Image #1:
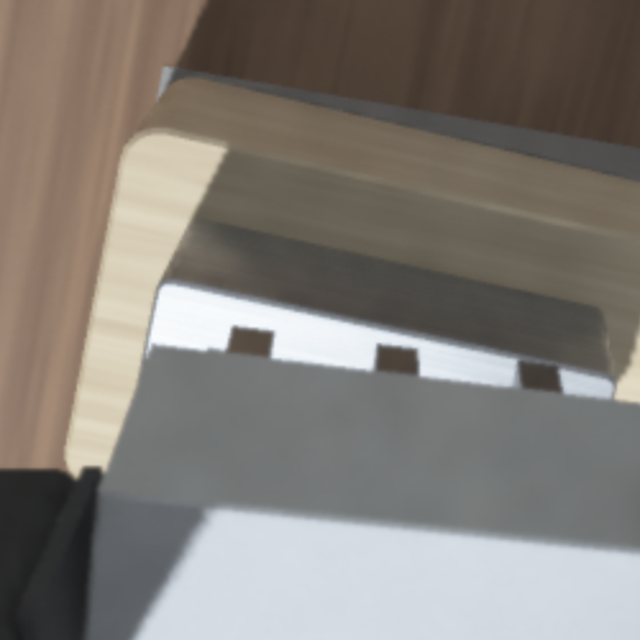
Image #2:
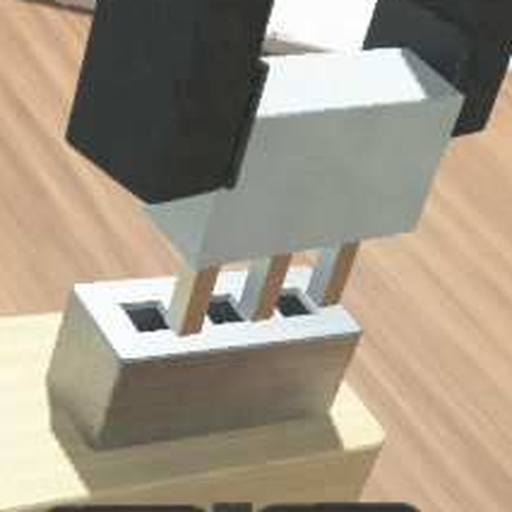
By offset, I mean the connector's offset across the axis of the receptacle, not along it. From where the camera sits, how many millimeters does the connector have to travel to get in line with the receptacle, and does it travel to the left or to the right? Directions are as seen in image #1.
1 mm, to the left
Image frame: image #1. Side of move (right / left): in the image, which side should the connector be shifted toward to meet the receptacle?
Left
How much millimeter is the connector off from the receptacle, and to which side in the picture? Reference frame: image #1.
1 mm to the right
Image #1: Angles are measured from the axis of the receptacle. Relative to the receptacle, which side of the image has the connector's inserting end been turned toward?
Left
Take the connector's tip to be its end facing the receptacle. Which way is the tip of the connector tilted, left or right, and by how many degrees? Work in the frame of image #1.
Left, 2.2 degrees
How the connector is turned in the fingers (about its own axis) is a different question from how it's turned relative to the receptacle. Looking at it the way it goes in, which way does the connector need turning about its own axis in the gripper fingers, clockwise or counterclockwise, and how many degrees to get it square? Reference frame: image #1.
9.4° counterclockwise
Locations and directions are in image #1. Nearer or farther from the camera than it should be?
nearer
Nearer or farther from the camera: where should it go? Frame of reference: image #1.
farther
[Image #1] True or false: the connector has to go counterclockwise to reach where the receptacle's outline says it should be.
False.
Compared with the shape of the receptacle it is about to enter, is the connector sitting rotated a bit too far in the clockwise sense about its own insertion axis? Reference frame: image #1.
No
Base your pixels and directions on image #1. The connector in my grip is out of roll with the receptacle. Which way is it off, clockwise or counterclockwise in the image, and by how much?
Counterclockwise, by 4.6°.
